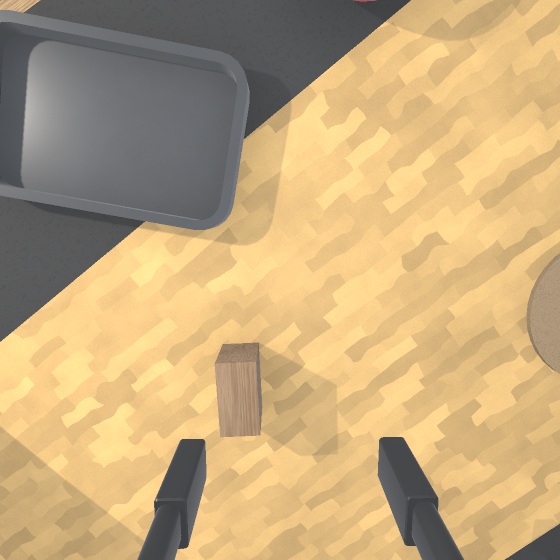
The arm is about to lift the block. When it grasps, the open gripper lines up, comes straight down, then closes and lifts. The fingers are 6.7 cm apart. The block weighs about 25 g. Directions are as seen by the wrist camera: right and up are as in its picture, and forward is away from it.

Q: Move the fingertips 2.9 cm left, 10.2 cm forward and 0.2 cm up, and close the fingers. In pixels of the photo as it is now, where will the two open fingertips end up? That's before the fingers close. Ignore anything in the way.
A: [191, 384] and [295, 383]

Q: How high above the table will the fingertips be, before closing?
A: 1.7 cm

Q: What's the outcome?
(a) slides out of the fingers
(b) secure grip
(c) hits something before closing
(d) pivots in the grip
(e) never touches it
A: b

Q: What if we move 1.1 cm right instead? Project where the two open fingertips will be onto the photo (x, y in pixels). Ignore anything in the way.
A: [235, 458] and [406, 457]

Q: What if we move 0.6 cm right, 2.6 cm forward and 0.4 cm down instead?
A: [229, 441] and [376, 440]

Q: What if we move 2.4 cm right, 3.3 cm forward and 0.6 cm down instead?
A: [269, 439] and [410, 437]

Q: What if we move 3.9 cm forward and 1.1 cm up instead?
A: [221, 400] and [358, 399]

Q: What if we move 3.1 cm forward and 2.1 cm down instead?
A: [218, 473] and [361, 471]

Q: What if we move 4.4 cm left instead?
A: [91, 458] and [264, 457]

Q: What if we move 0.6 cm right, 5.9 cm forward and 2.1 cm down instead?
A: [238, 447] and [362, 446]

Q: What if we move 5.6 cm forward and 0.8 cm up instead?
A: [226, 395] and [351, 394]
